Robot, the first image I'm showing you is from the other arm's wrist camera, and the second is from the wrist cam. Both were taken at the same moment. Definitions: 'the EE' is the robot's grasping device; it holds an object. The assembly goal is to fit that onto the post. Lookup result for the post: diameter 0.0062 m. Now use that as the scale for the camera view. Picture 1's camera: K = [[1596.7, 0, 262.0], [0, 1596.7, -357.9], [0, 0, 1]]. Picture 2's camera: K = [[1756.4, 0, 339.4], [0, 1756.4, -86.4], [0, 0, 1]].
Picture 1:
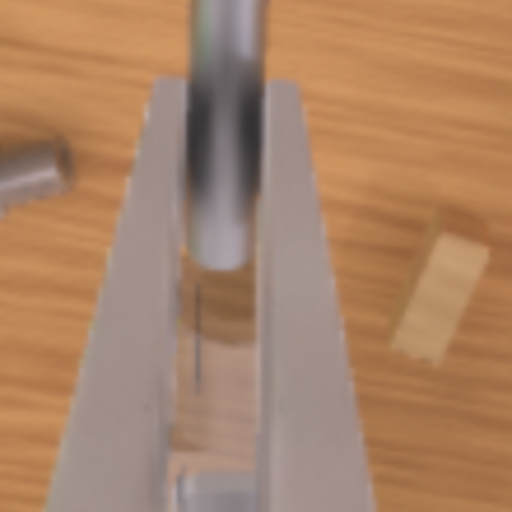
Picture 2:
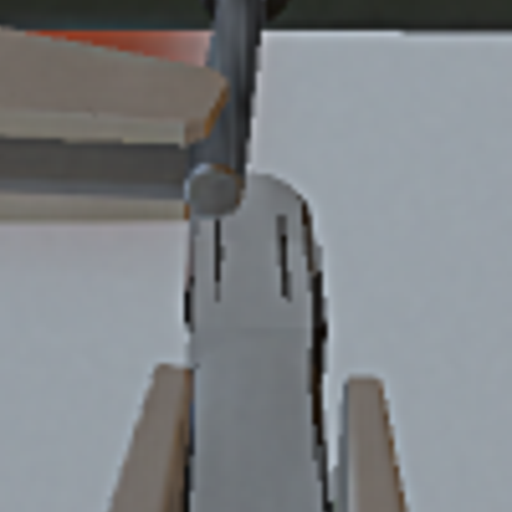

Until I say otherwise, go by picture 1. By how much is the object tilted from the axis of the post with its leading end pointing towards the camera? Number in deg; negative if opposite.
3

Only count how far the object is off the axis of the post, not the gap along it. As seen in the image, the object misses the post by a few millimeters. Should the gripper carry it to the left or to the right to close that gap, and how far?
To the left, 1.2 mm

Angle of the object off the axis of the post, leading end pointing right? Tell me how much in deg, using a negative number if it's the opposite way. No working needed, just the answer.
-1

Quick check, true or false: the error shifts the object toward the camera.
False

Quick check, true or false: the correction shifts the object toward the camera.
True

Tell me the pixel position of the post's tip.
(220, 245)

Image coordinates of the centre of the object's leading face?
(232, 288)

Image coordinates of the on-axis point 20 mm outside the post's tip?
(214, 406)

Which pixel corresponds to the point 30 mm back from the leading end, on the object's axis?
(231, 491)

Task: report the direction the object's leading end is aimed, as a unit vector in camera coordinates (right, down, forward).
[0.01, -0.87, -0.49]

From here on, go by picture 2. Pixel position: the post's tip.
(213, 193)

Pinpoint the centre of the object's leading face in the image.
(250, 228)

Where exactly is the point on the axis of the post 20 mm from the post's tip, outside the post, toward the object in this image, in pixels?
(198, 293)

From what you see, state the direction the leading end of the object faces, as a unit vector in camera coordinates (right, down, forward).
[-0.06, -0.28, 0.96]

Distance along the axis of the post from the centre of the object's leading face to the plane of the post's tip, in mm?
9.7 mm

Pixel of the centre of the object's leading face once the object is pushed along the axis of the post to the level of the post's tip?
(254, 183)

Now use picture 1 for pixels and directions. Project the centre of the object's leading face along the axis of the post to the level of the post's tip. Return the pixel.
(236, 208)
